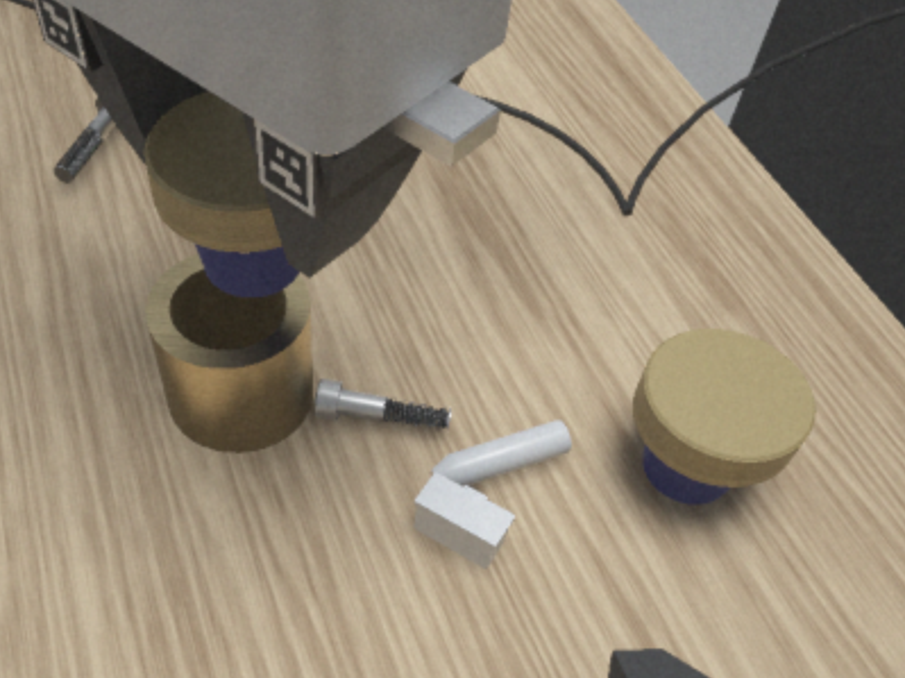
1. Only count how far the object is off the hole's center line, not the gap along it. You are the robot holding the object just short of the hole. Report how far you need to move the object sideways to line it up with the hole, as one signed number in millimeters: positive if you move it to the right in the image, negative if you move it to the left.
-8.4 mm

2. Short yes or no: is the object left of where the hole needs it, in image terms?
No

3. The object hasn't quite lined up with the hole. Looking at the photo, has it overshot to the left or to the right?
It has overshot to the right.
